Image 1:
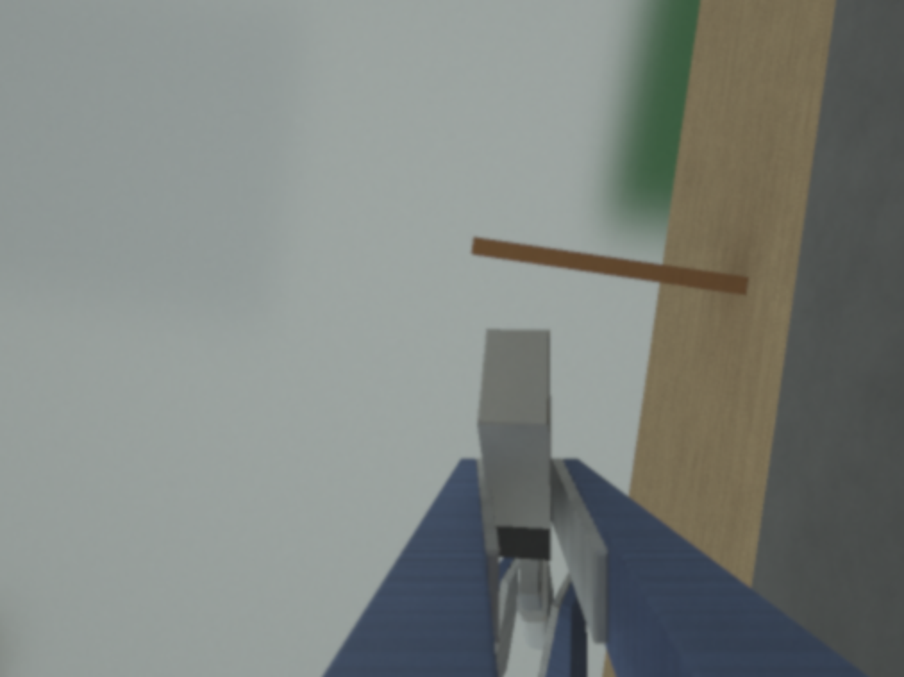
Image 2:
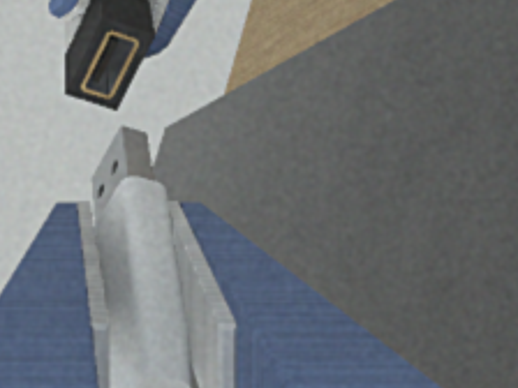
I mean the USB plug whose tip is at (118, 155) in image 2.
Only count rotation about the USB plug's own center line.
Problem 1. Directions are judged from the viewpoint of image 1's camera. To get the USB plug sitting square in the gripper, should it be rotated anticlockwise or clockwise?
Clockwise

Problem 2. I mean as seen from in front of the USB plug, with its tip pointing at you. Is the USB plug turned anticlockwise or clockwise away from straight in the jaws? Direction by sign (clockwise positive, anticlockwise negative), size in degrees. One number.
-21
